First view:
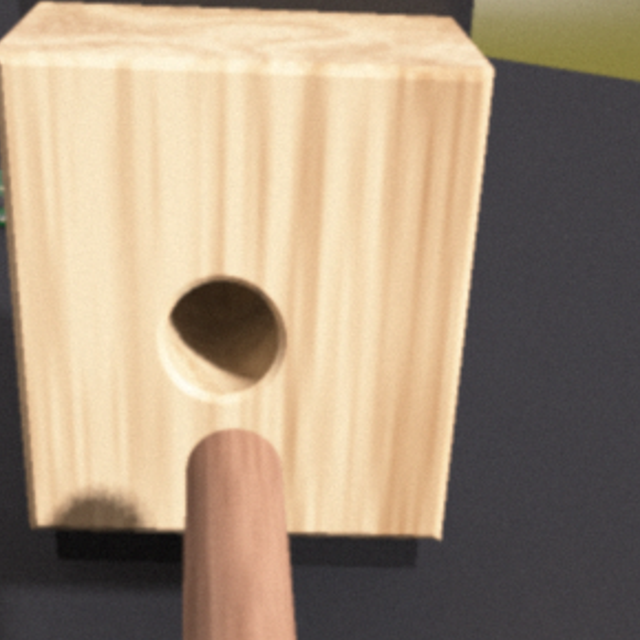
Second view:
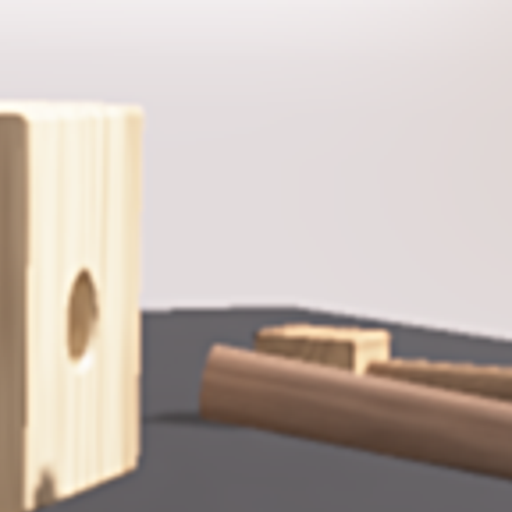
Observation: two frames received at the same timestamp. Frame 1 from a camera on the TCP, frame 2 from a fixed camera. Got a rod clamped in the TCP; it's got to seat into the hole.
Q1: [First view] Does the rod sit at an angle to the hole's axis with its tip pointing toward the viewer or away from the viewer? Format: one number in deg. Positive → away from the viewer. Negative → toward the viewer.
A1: -8
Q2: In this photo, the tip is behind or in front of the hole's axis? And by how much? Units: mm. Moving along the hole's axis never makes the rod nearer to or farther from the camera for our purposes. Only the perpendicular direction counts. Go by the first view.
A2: Behind, 7.4 mm
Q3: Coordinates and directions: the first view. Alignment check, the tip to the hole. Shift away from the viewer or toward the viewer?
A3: Toward
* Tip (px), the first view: (233, 471)
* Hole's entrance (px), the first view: (221, 341)
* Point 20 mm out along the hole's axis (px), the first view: (217, 408)
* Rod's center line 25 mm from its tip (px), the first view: (238, 621)
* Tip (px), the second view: (209, 382)
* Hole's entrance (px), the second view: (82, 321)
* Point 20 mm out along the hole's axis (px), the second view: (224, 328)
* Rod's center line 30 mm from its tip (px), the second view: (425, 425)
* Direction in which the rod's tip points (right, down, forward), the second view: [-0.95, -0.23, 0.20]
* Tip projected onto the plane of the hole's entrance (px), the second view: (85, 375)
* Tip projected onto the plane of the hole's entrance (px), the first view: (236, 406)
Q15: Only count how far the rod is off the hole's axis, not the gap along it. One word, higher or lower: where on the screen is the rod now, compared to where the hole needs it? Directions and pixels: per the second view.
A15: lower
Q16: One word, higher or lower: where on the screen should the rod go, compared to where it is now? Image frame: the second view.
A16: higher
